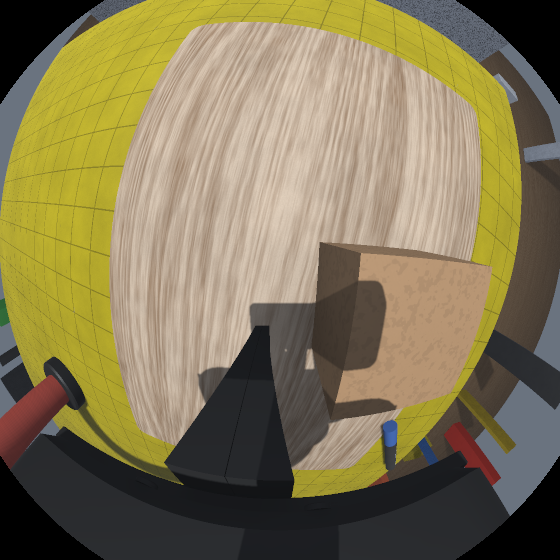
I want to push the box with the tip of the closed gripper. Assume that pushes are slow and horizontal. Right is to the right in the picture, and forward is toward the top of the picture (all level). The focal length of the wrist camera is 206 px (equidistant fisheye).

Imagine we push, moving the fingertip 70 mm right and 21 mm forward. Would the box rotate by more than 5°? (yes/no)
no
